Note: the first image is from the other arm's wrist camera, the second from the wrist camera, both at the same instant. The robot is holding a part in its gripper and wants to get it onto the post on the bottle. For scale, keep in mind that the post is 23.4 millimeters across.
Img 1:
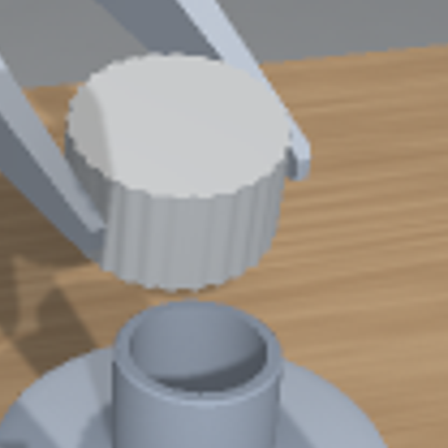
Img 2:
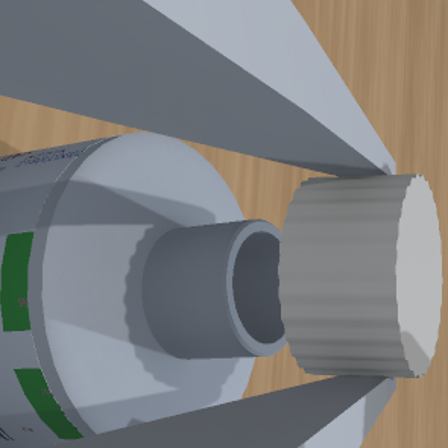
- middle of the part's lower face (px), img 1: (170, 212)
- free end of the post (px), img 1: (198, 348)
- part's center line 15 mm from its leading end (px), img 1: (178, 130)
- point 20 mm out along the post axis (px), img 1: (205, 226)
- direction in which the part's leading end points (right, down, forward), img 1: [-0.03, 0.76, 0.65]
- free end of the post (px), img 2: (265, 287)
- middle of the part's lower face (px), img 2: (315, 276)
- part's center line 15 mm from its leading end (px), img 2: (412, 275)
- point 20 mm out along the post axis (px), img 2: (371, 279)
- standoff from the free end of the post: 15.9 mm
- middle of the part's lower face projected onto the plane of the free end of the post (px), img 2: (228, 283)
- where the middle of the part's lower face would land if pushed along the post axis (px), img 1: (165, 305)
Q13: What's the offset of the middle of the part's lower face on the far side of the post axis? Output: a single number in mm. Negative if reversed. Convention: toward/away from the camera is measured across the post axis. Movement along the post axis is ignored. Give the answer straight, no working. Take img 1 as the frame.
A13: +9.3
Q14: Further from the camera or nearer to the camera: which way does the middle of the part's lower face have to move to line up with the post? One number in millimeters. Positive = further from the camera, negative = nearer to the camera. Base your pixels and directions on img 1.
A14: -9.3
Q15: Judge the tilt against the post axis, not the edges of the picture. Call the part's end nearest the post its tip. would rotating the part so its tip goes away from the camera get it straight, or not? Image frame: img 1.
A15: no
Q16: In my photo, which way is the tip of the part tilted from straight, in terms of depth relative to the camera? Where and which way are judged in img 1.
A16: Away from the camera
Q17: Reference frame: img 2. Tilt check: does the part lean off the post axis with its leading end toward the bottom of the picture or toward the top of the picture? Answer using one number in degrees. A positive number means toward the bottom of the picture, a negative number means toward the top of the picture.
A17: -4.2
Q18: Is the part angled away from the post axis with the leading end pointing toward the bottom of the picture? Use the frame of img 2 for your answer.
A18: no
